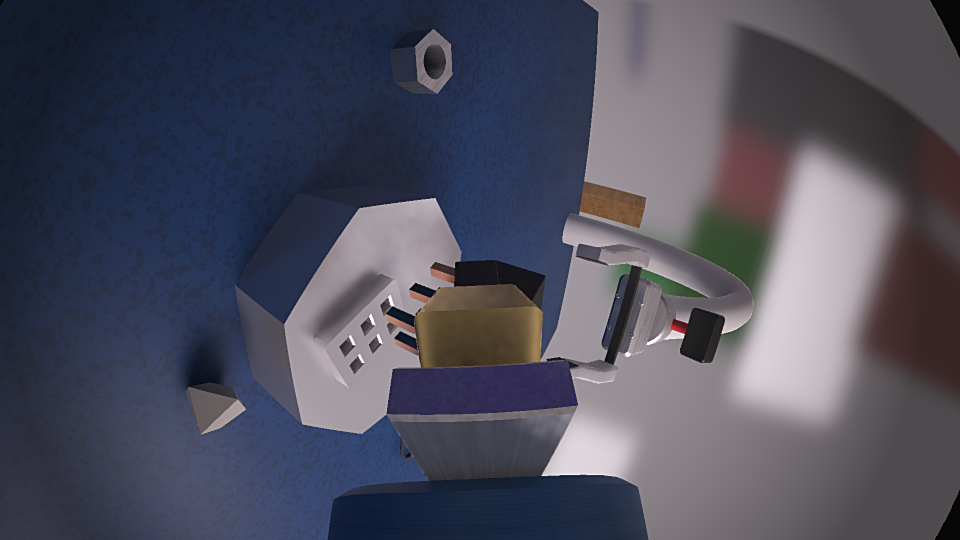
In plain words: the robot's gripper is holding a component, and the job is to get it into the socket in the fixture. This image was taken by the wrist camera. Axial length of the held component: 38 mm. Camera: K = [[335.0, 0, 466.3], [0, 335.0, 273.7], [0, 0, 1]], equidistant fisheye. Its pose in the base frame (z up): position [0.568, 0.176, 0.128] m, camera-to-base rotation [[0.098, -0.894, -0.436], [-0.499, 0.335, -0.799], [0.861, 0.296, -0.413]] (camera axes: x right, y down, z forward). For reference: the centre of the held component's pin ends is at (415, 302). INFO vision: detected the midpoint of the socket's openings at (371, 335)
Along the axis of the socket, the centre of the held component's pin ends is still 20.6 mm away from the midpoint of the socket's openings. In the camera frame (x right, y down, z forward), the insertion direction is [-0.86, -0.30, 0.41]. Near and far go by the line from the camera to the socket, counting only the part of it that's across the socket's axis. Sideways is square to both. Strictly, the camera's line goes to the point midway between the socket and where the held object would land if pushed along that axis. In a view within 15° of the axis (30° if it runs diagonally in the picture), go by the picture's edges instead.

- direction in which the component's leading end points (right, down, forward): [-0.87, -0.29, 0.41]
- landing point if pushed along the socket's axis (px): (372, 283)
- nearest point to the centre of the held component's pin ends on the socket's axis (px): (412, 356)
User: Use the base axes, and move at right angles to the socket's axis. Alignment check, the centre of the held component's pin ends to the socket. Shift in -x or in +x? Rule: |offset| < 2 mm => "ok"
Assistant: -x
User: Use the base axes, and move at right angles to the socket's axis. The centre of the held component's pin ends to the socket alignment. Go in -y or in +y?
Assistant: +y
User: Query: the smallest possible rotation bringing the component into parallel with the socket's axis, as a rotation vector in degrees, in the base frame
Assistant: [-1, 0, 0]
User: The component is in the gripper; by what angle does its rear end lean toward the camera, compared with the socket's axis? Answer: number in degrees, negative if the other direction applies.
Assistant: 0
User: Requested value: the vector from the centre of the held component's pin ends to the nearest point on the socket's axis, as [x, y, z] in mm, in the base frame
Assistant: [-22.6, 1.8, 0.0]
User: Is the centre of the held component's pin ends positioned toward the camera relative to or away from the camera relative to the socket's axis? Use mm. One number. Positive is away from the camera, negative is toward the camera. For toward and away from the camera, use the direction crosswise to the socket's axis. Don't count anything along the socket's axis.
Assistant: -14
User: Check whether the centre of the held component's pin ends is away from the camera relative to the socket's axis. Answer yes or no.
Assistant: no
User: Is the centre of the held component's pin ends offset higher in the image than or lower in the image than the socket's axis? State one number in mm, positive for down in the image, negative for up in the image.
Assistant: -18
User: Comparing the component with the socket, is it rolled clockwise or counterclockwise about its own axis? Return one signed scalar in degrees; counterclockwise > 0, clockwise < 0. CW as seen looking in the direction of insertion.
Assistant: 0
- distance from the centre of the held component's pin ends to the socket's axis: 23 mm
